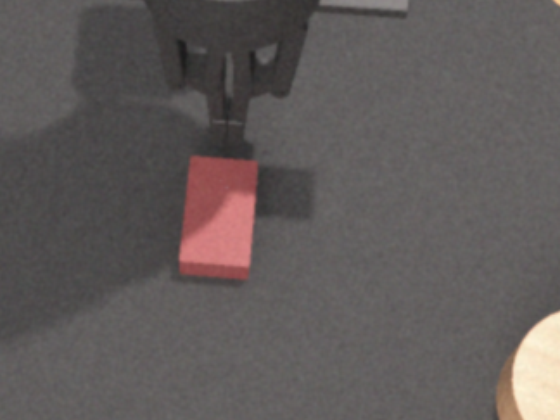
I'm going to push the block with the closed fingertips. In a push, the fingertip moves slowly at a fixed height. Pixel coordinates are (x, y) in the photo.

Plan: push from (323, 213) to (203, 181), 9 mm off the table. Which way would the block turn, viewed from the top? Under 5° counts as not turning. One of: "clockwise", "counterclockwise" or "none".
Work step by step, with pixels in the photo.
In the photo, it goes mostly left.
The center of mass is at (219, 217).
The push's line passes above the center of mass.
Pushing left, above the center of mass, turns it counterclockwise.
Answer: counterclockwise
